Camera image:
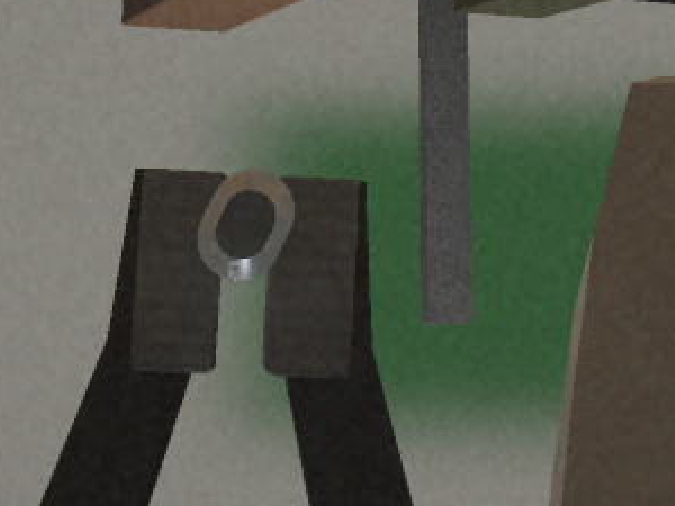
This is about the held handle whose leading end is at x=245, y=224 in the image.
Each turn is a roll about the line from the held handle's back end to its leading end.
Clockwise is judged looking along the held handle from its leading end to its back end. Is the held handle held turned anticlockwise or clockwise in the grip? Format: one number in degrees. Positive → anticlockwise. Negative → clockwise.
-22.4

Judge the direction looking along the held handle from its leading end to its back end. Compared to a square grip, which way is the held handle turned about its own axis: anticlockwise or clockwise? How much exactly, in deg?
Clockwise, 22.4°
